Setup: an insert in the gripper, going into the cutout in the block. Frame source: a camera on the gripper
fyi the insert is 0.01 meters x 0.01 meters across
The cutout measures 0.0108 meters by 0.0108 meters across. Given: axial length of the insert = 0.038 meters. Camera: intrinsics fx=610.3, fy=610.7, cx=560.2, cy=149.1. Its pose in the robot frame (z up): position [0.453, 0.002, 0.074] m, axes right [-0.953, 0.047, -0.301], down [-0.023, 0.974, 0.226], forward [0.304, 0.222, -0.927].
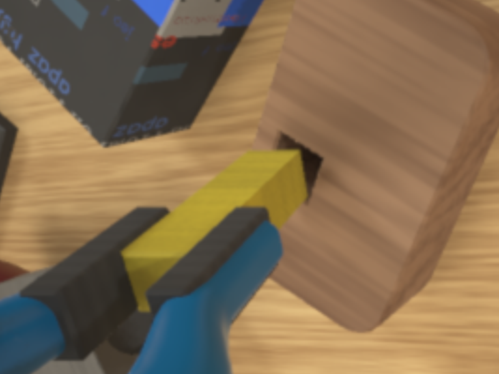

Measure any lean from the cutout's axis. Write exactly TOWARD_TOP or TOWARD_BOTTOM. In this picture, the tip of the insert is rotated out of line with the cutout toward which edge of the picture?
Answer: TOWARD_TOP
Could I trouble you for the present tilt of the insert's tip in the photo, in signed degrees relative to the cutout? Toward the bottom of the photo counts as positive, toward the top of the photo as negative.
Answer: -14°
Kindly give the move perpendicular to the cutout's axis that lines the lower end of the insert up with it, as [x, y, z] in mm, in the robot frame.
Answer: [0.2, 0.0, 0.0]
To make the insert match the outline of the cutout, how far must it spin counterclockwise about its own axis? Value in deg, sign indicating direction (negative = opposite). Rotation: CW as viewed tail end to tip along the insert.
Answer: -25
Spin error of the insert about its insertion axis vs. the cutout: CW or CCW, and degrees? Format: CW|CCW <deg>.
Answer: CCW 25
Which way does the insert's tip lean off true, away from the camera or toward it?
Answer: Away
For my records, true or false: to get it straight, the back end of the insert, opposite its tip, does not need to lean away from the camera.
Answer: False
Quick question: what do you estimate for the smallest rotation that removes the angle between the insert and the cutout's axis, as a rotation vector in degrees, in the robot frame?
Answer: [9, 17, 0]
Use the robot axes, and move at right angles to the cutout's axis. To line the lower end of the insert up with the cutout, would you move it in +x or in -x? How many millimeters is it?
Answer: 0.2 mm +x
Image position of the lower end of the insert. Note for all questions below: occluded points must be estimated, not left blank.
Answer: (279, 173)
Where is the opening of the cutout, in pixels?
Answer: (293, 167)
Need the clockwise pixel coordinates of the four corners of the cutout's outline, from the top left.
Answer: (279, 132), (321, 158), (306, 202), (265, 176)
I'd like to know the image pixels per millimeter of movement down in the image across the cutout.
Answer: 4.9
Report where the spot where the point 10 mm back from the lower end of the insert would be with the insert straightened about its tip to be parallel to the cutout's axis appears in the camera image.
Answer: (239, 187)
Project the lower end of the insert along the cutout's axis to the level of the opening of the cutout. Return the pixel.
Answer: (293, 167)
